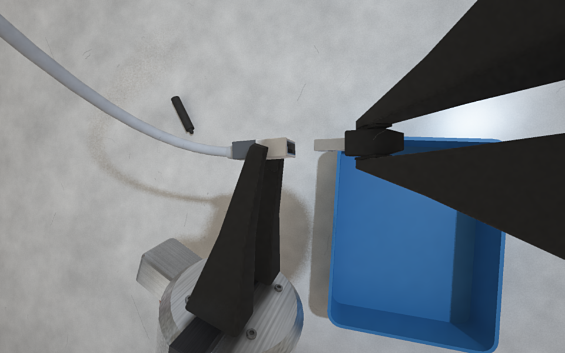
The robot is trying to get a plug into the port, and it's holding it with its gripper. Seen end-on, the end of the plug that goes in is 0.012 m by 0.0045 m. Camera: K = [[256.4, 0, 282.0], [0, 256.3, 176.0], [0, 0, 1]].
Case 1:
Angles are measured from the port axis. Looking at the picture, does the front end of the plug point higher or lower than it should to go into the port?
higher

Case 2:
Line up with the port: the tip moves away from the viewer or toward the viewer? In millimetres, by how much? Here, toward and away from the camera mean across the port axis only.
2 mm away

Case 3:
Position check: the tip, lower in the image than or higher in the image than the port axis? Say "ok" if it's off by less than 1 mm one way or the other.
ok

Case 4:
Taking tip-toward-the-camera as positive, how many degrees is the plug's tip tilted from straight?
-6 degrees

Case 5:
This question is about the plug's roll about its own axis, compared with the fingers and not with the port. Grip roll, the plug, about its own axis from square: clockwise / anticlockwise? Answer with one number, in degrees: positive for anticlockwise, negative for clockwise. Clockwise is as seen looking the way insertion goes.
3

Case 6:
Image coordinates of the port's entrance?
(291, 148)

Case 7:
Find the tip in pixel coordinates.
(318, 145)

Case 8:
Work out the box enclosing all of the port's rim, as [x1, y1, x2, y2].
[287, 140, 295, 154]

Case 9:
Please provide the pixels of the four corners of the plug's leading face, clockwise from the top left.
(313, 139), (321, 141), (321, 151), (313, 150)

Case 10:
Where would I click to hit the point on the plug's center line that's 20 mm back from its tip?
(370, 143)

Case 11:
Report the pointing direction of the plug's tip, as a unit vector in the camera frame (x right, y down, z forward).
[-0.92, -0.01, 0.40]

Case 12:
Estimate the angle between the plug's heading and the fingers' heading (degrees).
55

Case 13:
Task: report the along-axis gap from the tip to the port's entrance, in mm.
12

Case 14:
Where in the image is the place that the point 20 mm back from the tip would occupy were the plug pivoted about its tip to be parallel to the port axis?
(370, 142)

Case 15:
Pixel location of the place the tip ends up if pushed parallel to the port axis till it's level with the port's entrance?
(289, 147)
